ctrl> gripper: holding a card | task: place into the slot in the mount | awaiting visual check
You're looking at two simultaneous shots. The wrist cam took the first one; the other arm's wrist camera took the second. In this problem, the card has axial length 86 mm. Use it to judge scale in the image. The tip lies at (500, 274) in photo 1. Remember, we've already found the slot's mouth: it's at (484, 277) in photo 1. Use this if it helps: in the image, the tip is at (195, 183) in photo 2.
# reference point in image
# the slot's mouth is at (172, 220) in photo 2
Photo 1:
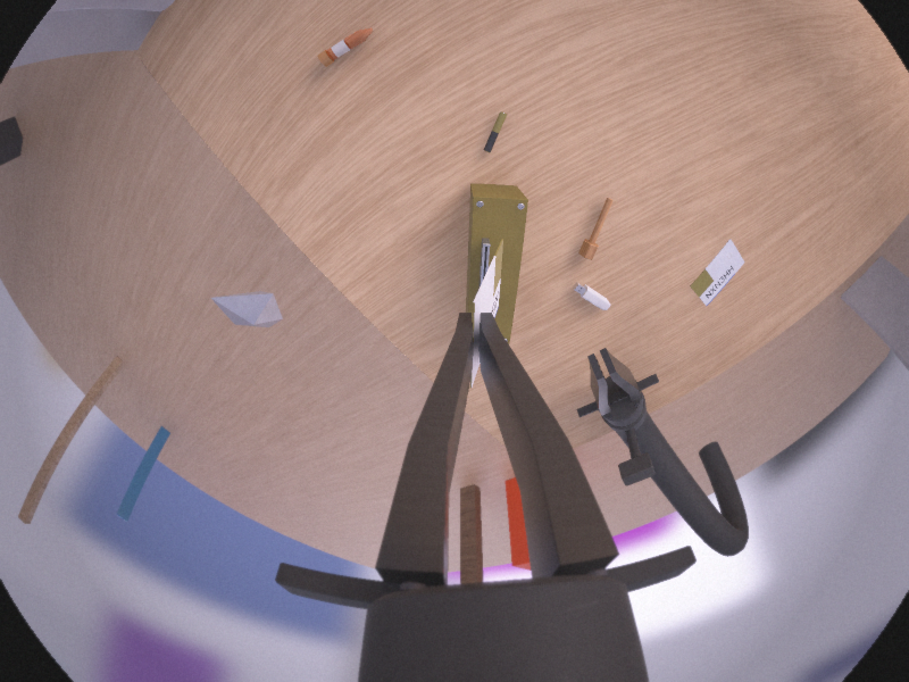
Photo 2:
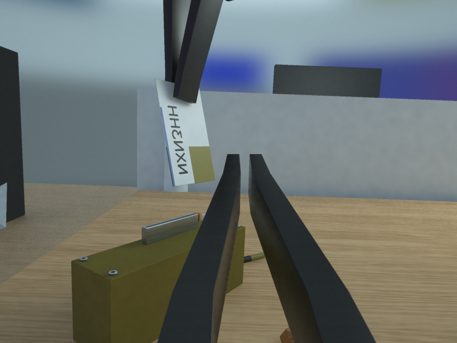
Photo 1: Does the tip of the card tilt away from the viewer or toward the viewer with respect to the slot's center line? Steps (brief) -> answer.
Tip at (500, 274)
50 mm back along its center line: (486, 311)
If it were straight, that would be at (509, 314)
The difference has a component of 4.9 px toward the viewer
At about 1.43 px/mm, that's 4.9 / 1.43 = 3.4 mm
Its rear end leans asin(3.4 / 50) = 4° that way, so its tip points away from the viewer
=> away
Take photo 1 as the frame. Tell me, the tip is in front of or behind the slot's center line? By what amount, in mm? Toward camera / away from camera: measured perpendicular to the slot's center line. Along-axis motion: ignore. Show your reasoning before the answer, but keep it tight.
Photo 1: tip at (500, 274), slot at (484, 277)
Photo 2: tip at (195, 183), slot at (172, 220)
Let g be the gap along the axis, d the offset away from photo 1's camera, and s the offset to the right in photo 1
s ≈ 12.5 mm
In photo 1 it looks -0.8 mm out along the axis: 0.47 g + 0.88 d - 0.04 s = -0.8
In photo 2 it looks 30.7 mm out along the axis: 0.96 g - 0.23 d - 0.14 s = 30.7
Solving: g = 29.9 mm, d = -16.3 mm
=> in front, 16.3 mm
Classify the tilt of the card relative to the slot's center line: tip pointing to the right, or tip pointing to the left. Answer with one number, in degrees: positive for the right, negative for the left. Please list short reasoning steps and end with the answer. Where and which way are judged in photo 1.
Tip at (500, 274)
50 mm back along its center line: (486, 311)
If it were straight, that would be at (509, 314)
The difference has a component of 22.1 px to the left
At about 1.73 px/mm, that's 22.1 / 1.73 = 12.8 mm
Its rear end leans asin(12.8 / 50) = 15° that way, so its tip points to the right
=> 15
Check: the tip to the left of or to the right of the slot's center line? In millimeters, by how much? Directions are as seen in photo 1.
right, 12.5 mm
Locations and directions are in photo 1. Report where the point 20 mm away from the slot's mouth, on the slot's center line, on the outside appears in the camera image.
(485, 289)
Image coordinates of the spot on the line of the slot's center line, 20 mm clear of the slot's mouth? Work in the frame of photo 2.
(172, 196)
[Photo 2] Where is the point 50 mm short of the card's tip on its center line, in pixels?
(185, 125)
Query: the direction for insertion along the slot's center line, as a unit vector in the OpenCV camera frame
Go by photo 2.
[-0.04, 0.99, 0.13]
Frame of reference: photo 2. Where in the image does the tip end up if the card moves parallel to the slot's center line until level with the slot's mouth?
(194, 217)
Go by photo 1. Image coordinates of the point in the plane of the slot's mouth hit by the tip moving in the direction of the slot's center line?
(496, 257)
